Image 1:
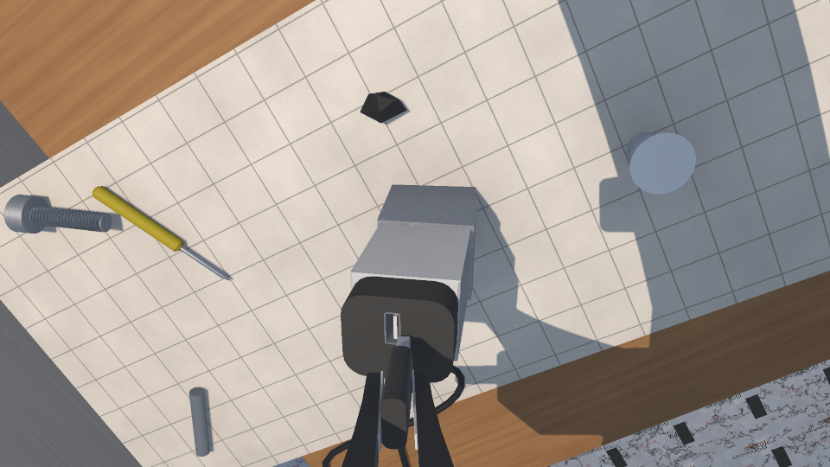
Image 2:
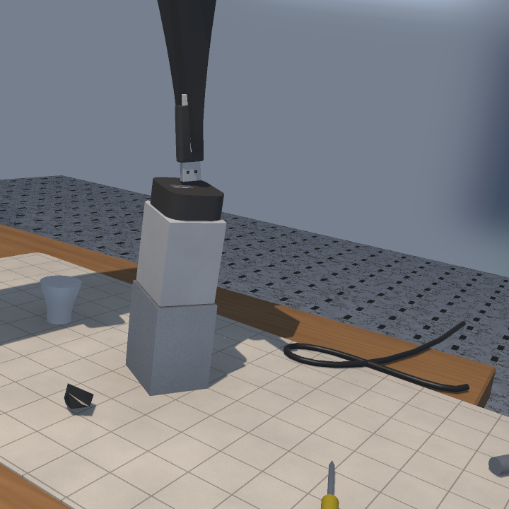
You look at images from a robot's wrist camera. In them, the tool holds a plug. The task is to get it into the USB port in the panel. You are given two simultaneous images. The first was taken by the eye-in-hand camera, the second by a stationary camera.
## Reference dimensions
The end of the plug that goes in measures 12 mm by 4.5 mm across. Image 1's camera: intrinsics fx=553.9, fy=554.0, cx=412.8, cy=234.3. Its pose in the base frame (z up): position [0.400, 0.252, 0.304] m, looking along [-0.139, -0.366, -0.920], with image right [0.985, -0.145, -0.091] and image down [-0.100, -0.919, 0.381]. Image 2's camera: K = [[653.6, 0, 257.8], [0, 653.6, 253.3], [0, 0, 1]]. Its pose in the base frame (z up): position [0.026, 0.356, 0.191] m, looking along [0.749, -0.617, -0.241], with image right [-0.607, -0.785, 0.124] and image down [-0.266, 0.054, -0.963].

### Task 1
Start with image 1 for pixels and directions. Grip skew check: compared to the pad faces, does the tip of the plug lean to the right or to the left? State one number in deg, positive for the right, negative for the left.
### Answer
5

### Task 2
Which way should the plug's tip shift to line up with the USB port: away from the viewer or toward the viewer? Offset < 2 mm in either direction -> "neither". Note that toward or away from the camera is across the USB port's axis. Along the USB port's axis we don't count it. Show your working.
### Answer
Image 1: tip at (404, 351), USB port at (392, 328)
Image 2: tip at (190, 180), USB port at (181, 186)
Let g be the gap along the axis, d the offset away from image 1's camera, and s the offset to the right in image 1
s ≈ 6.9 mm
In image 1 it looks 6.0 mm out along the axis: 0.56 g + 0.83 d - 0.02 s = 6.0
In image 2 it looks 4.3 mm out along the axis: 0.97 g + 0.03 d + 0.22 s = 4.3
Solving: g = 2.7 mm, d = 5.6 mm
So: toward

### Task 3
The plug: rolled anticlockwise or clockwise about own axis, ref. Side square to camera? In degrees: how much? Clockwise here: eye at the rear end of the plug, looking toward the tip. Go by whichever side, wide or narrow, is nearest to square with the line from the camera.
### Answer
9 degrees anticlockwise

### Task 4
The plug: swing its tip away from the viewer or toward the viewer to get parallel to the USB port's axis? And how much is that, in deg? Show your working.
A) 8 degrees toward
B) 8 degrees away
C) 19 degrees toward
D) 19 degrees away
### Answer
If it were straight, the plug would be seen about 36° from end-on
It's seen about 28° from end-on
Its rear end leans 36 - 28 = 8° toward the viewer, so its tip points away from the viewer
So: A

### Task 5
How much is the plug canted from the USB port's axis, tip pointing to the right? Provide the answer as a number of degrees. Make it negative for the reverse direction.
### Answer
-4

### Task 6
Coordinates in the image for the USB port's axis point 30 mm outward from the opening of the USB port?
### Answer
(373, 378)

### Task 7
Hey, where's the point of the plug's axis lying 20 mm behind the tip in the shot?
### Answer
(400, 379)

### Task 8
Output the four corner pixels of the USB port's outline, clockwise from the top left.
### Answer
(385, 313), (399, 314), (399, 343), (386, 342)

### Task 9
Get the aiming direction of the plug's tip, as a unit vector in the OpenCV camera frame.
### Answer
[0.06, -0.27, 0.96]

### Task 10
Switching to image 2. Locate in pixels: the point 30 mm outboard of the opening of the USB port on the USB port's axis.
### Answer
(188, 137)

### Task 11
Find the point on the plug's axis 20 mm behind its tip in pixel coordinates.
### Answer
(189, 148)

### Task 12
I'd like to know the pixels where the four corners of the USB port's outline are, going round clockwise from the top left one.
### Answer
(170, 185), (189, 185), (193, 188), (173, 187)

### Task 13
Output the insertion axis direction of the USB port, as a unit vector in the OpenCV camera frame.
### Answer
[-0.16, 0.94, 0.30]

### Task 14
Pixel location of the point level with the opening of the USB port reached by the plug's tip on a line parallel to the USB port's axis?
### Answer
(190, 184)

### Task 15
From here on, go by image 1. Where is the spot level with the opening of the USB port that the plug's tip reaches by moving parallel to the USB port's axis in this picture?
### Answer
(405, 347)

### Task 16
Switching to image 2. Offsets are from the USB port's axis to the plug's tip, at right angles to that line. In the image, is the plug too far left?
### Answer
No

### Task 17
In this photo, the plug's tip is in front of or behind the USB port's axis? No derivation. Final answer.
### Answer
behind
